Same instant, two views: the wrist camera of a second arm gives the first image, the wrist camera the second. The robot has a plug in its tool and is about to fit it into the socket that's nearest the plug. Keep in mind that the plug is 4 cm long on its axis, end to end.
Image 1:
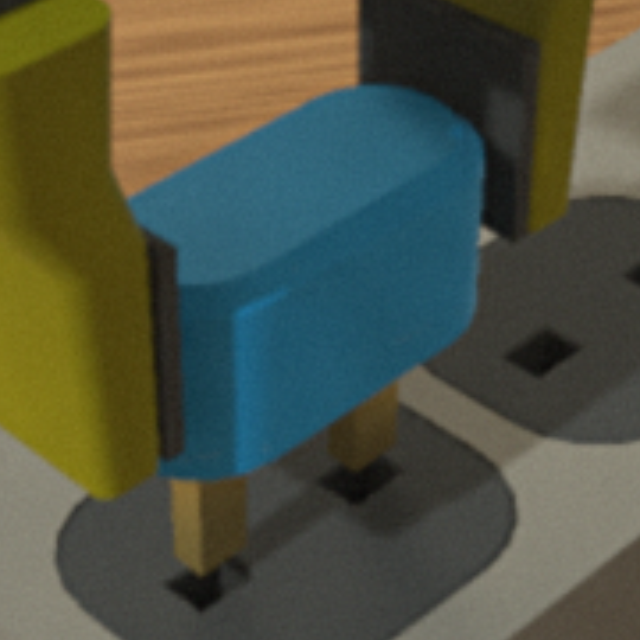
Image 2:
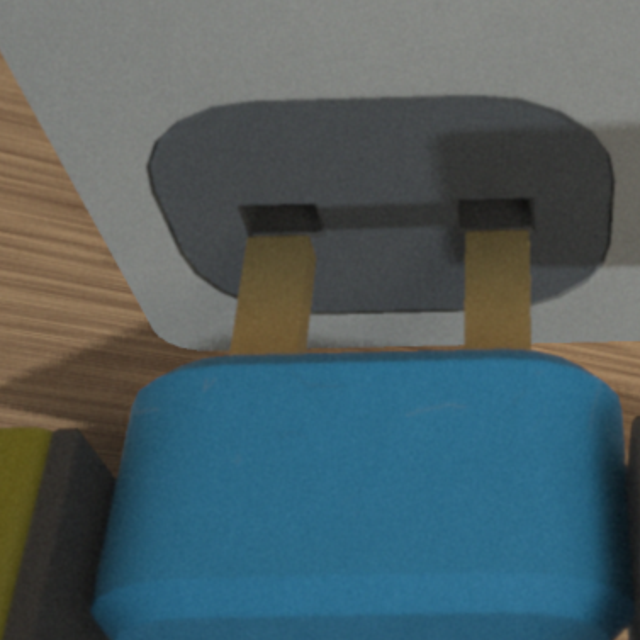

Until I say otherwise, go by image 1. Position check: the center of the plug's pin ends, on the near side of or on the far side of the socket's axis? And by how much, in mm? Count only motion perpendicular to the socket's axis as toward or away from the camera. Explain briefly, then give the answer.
Image 1: leading end at (288, 502), socket at (287, 526)
Image 2: leading end at (390, 241), socket at (388, 218)
Let g be the gap along the axis, d the offset away from image 1's camera, and s the offset to the right in image 1
s ≈ 0.1 mm
In image 1 it looks 2.5 mm out along the axis: 0.73 g + 0.68 d = 2.5
In image 2 it looks 2.3 mm out along the axis: 0.81 g - 0.48 d + 0.34 s = 2.3
Solving: g = 3.0 mm, d = 0.4 mm
=> far side, 0.4 mm

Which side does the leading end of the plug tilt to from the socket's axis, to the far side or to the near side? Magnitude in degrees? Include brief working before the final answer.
If it were straight, the plug would be seen about 48° from end-on
It's seen about 48° from end-on
Its rear end leans 48 - 48 = 0°
=> 0°

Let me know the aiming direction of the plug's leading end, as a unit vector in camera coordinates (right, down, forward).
[0.03, 0.83, 0.56]

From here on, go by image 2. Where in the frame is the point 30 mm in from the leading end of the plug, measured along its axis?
(371, 524)

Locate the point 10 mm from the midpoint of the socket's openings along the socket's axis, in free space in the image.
(383, 300)

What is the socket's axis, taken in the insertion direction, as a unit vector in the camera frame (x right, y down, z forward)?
[-0.01, -0.81, 0.59]

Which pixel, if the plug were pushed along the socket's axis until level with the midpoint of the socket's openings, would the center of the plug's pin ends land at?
(391, 217)

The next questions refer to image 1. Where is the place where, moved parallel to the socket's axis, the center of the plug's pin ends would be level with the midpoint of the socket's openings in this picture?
(288, 523)
